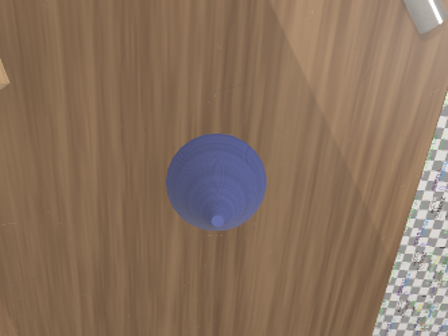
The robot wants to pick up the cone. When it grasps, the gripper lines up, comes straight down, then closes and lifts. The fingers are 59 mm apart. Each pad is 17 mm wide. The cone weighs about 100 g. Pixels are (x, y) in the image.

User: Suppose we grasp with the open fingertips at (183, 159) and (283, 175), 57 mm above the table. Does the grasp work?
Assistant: No
